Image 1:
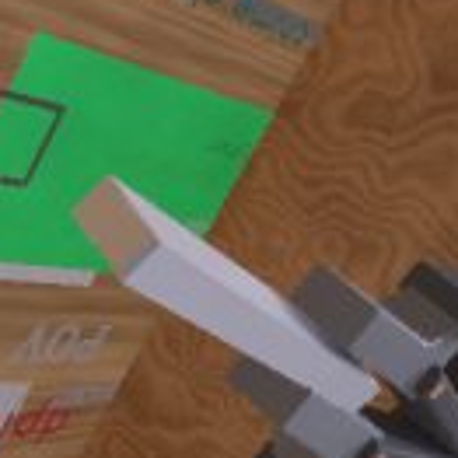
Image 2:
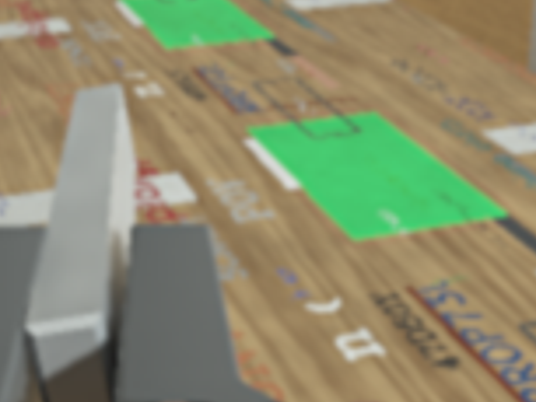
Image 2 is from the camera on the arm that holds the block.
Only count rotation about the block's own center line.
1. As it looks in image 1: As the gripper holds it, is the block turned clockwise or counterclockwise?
Clockwise
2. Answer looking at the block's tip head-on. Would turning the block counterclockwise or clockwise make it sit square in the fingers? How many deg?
9° counterclockwise
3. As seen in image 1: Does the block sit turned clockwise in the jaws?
Yes
